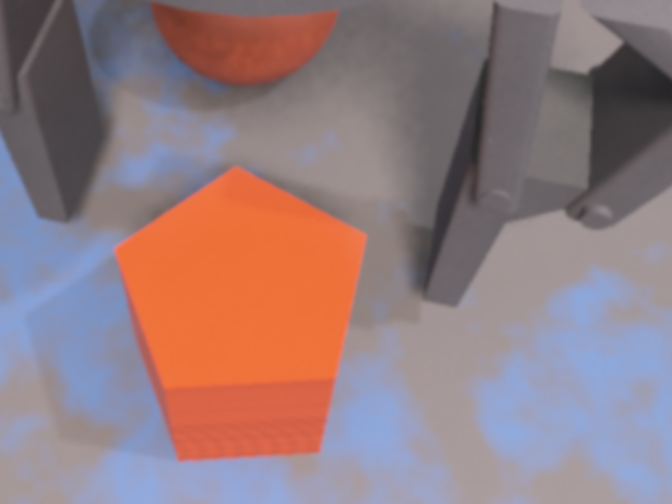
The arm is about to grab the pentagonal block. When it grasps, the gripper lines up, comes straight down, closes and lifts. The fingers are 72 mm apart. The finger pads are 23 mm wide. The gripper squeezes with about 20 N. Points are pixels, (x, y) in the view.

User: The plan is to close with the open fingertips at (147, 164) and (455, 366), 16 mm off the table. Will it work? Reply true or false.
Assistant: true
